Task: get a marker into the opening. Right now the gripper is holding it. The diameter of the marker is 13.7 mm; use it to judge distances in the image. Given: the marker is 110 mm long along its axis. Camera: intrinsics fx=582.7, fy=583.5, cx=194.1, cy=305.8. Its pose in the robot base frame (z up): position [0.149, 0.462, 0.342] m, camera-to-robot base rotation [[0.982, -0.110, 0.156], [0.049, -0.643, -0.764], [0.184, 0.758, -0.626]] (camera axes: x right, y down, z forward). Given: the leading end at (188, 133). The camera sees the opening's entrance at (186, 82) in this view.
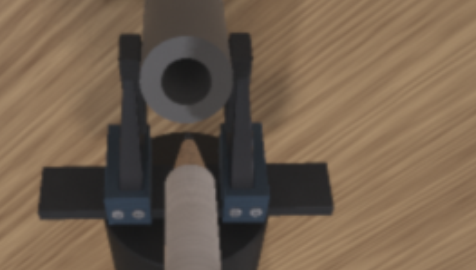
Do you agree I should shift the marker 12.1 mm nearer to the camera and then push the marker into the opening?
Yes. It's already straight, so go ahead.

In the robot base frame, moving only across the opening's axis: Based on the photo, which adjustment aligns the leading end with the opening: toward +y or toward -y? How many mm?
12.1 mm +y

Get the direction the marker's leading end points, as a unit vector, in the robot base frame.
[0.16, 0.01, -0.99]

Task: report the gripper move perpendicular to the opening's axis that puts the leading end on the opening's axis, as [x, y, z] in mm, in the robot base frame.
[-0.9, 12.1, 0.0]

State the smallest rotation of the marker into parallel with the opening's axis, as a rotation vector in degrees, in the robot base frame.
[0, 0, 0]
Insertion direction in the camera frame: [-0.03, -0.77, 0.63]
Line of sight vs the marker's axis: 34°
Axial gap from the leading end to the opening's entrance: 8.1 mm
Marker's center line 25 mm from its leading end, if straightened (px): (190, 186)
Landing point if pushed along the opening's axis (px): (187, 118)
